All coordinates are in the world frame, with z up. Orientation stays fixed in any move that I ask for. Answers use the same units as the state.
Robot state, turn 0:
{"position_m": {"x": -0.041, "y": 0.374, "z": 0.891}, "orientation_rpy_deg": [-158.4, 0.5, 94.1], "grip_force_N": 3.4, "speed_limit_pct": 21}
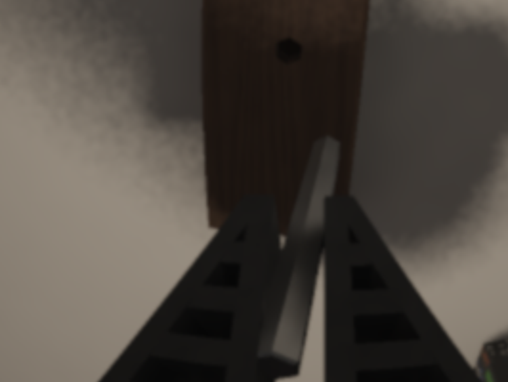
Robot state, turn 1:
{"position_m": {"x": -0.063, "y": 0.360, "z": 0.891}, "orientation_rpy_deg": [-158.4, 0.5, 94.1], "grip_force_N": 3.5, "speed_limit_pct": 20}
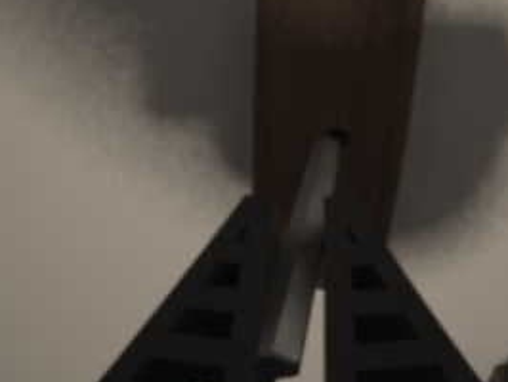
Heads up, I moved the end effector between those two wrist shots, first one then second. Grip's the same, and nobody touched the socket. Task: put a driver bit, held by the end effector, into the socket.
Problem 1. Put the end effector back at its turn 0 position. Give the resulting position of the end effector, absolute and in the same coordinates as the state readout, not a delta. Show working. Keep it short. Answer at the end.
Now at {"x": -0.063, "y": 0.360, "z": 0.891}
Move by {"x": 0.022, "y": 0.014, "z": 0.000}
x: -0.063 + 0.022 = -0.041
y: 0.360 + 0.014 = 0.374
z: 0.891 + 0.000 = 0.891
Answer: {"x": -0.041, "y": 0.374, "z": 0.891}
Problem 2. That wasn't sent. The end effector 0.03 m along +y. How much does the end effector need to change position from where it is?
{"x": 0.000, "y": 0.030, "z": 0.000}
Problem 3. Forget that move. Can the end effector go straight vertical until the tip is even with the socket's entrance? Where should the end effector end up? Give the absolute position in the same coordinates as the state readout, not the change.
{"x": -0.063, "y": 0.360, "z": 0.877}
